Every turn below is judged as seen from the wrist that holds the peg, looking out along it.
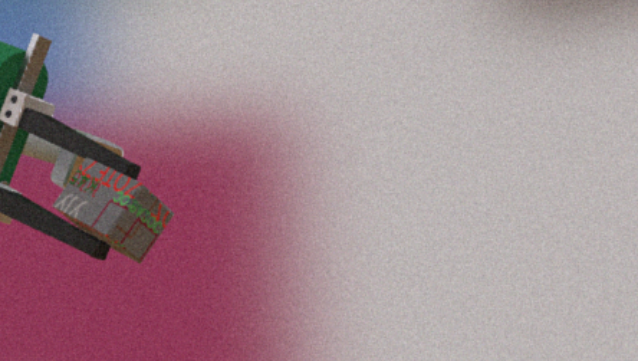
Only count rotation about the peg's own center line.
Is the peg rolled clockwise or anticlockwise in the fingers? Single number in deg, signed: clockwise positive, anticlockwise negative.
-18
